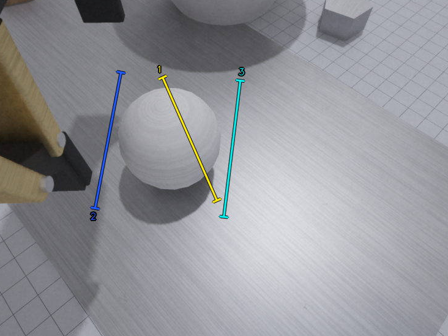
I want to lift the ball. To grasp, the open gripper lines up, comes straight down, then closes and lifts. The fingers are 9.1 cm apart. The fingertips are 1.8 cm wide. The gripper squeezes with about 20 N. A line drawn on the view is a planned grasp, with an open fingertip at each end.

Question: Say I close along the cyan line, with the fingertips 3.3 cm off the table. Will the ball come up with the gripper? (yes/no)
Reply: no
